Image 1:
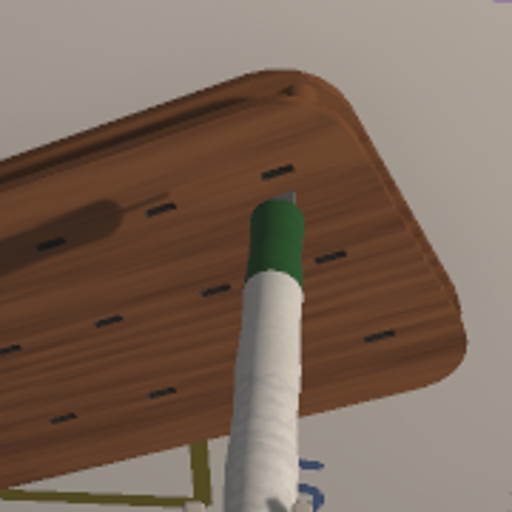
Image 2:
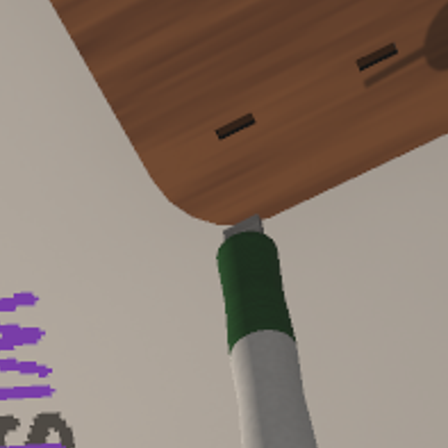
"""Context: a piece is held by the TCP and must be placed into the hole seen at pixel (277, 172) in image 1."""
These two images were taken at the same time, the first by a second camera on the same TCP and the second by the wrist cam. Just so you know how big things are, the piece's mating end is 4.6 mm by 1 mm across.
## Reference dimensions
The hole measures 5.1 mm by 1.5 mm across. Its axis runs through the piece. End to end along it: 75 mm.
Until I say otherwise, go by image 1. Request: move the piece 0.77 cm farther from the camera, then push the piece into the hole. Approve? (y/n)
No. Tilt the piece's tail end 3 degrees right and 15 degrees farther from the camera, pivoting on its leading end. Turn it 3 degrees clockwise, as seen from its tail end. Then make that move, and slide it straight in.

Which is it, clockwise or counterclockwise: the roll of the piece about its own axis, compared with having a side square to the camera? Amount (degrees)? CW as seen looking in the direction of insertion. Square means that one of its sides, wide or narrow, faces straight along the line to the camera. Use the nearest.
Can't tell exactly from this view: somewhere between 11 degrees counterclockwise and 40 degrees counterclockwise. A closer look or another angle would help.
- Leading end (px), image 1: (279, 198)
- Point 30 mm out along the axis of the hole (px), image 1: (285, 337)
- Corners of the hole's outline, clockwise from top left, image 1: (259, 174), (291, 163), (295, 170), (263, 180)
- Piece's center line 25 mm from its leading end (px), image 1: (272, 307)
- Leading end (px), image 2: (242, 224)
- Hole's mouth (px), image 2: (235, 126)
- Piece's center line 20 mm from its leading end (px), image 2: (261, 338)
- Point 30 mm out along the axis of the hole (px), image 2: (240, 211)
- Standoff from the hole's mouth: 1.35 cm
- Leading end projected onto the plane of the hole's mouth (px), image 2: (239, 186)
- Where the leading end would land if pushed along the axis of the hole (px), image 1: (275, 132)

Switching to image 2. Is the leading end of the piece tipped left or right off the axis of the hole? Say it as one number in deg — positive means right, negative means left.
-3

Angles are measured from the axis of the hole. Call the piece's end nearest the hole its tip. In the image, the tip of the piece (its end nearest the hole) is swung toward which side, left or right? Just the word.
left
